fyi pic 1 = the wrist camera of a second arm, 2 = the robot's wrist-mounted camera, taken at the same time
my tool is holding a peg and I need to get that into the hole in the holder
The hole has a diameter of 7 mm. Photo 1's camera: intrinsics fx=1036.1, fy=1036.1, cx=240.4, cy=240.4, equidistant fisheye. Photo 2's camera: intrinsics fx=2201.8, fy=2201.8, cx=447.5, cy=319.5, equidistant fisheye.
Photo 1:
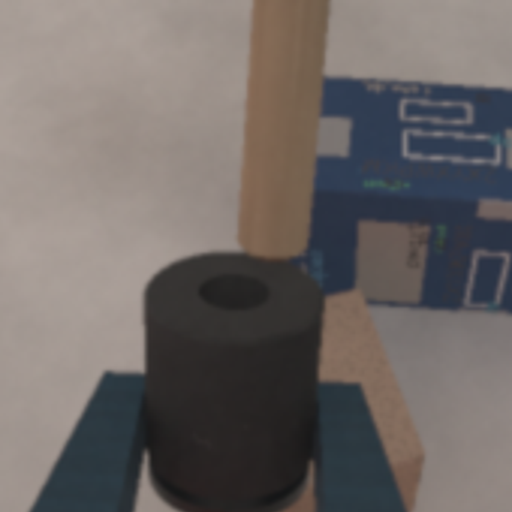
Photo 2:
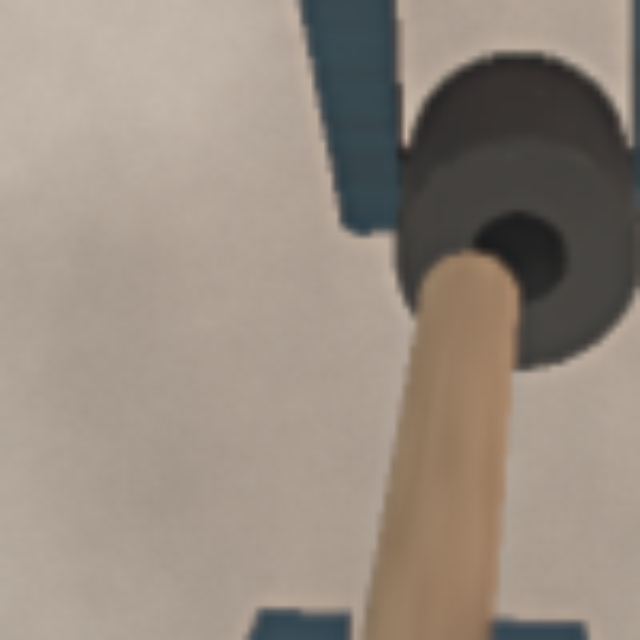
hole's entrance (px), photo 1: (234, 291)
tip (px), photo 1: (271, 249)
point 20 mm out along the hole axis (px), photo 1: (240, 97)
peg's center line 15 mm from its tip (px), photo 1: (283, 101)
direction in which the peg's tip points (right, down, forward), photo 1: [-0.06, 0.89, 0.45]
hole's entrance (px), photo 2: (518, 258)
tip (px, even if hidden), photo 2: (469, 294)
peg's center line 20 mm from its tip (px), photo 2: (454, 423)
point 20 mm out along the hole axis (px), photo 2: (519, 376)
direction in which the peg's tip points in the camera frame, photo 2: [0.06, -0.40, 0.91]
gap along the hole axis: 4.4 mm
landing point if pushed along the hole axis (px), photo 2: (471, 270)
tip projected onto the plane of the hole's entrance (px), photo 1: (269, 289)
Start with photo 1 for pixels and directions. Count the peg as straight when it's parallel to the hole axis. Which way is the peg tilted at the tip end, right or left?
Left
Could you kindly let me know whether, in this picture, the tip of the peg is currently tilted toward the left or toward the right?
The tip is tilted toward the left.
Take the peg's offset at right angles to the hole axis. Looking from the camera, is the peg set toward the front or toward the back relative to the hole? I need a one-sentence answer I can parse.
It is set toward the back.
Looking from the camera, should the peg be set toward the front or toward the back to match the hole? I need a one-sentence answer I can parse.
It should be set toward the front.
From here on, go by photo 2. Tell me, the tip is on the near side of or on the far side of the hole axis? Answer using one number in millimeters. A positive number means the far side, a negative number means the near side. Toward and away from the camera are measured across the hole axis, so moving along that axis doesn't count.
+1.0
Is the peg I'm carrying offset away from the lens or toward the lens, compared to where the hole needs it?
It's offset away from the lens.
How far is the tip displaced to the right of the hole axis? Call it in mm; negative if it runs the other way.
-3.3
